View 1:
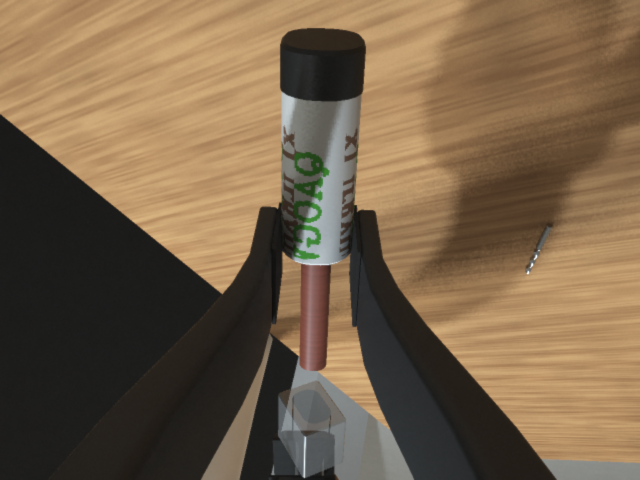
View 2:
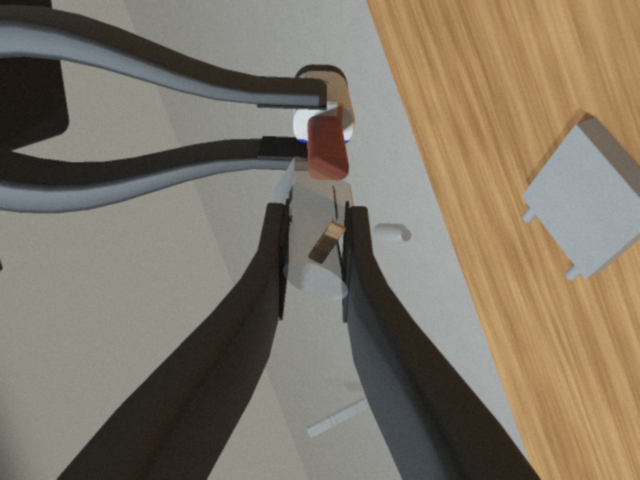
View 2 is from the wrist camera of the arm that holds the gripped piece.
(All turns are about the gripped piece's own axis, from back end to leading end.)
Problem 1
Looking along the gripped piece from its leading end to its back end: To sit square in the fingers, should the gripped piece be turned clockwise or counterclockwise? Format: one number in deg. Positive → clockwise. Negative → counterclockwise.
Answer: +28
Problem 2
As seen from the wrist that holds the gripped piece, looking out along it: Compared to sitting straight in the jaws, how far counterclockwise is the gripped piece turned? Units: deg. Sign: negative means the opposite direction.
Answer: -28
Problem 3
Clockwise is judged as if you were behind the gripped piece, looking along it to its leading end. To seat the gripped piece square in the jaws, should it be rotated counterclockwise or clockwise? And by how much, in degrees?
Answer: Counterclockwise, 28°
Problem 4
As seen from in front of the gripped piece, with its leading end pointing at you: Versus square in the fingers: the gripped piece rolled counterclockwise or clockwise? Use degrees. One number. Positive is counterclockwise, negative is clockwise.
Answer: +28
